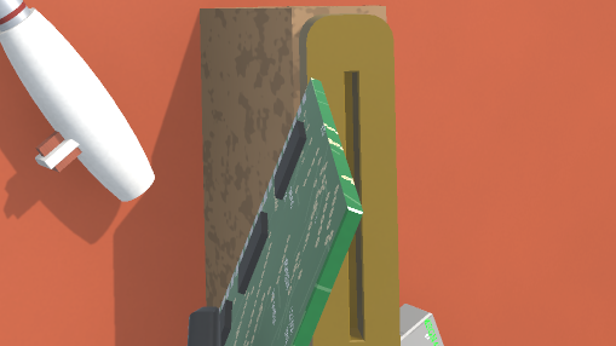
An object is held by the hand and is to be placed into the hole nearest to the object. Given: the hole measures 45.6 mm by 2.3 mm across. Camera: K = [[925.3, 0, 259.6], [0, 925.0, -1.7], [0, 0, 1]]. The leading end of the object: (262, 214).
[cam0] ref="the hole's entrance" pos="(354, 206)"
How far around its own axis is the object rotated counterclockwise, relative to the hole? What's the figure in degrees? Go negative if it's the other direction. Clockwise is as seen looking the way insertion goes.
-22

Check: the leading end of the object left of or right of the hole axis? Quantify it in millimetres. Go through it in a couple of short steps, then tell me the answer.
Leading end at (262, 214), hole at (354, 206)
Gap along the axis ≈ 15.9 mm
Pushed straight in, it lands at (255, 192)
Its miss has a component of 98.5 px left
Scale that way ≈ 5.88 px/mm
Offset = 98.5 / 5.88 = 16.8 mm
Answer: left, 16.8 mm

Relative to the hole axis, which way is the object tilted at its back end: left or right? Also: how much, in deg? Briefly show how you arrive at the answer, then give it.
Leading end at (262, 214)
30 mm back along its center line: (264, 306)
If it were straight, that would be at (279, 272)
The difference has a component of 14.5 px left
At about 8.35 px/mm, that's 14.5 / 8.35 = 1.7 mm
Its back end leans asin(1.7 / 30) = 3° that way, so its leading end points right
Answer: left, 3 degrees

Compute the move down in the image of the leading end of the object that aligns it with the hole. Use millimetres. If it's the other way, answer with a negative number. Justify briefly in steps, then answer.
Leading end at (262, 214), hole at (354, 206)
Gap along the axis ≈ 15.9 mm
Pushed straight in, it lands at (255, 192)
Its miss has a component of 15.1 px up in the image
Scale that way ≈ 5.91 px/mm
Offset = 15.1 / 5.91 = 2.6 mm
Answer: 2.6

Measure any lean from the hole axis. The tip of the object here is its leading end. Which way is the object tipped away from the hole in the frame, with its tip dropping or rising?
rising

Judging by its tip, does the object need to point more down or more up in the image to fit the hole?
down
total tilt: 8 degrees
